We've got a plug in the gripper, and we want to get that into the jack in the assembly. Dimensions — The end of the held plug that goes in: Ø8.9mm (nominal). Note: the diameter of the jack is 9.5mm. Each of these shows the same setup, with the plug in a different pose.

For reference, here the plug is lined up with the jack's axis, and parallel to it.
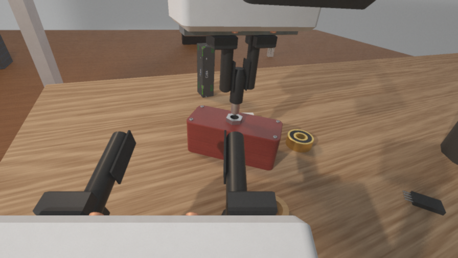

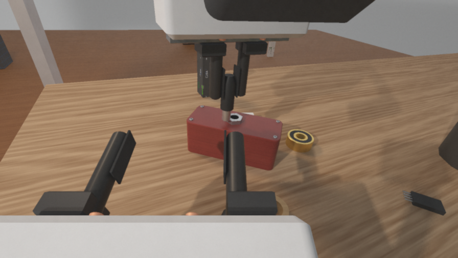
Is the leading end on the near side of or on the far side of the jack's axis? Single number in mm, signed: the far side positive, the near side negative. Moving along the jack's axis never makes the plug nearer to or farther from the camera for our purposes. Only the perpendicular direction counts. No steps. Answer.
-8.0
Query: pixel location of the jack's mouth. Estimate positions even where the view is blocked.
(234, 117)
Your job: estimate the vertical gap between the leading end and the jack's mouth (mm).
0.2 mm
